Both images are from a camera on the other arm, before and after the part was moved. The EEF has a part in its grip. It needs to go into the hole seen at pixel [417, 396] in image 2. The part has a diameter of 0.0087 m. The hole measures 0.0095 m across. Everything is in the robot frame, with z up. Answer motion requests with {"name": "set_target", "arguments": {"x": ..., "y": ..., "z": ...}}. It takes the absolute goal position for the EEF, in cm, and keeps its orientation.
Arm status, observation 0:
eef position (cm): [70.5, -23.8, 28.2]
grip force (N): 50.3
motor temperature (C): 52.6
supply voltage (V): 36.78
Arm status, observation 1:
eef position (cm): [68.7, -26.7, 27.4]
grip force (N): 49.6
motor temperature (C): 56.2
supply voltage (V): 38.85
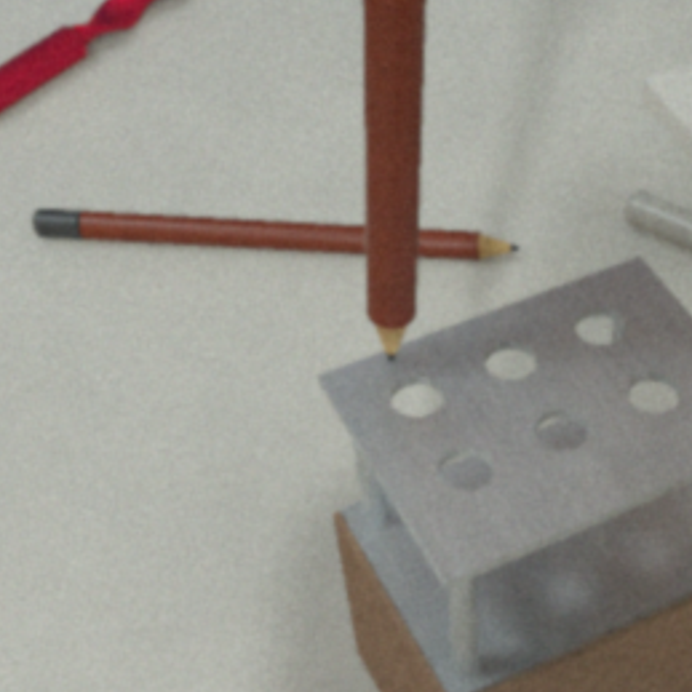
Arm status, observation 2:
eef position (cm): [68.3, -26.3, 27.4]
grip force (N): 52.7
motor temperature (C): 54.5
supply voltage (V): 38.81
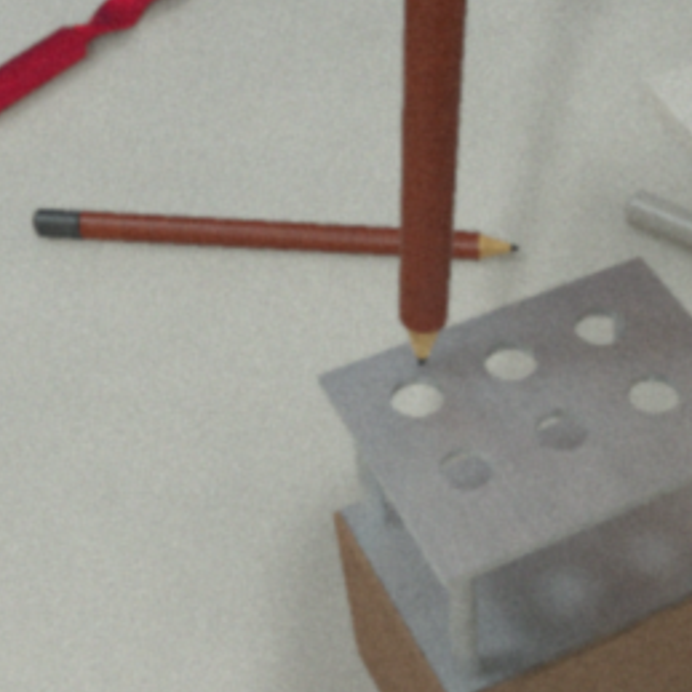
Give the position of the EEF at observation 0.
[70.5, -23.8, 28.2]
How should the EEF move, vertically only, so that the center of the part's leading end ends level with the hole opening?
{"name": "set_target", "arguments": {"x": 68.3, "y": -26.3, "z": 27.4}}
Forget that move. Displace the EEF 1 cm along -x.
{"name": "set_target", "arguments": {"x": 67.3, "y": -26.3, "z": 27.4}}
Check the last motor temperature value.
54.5 C
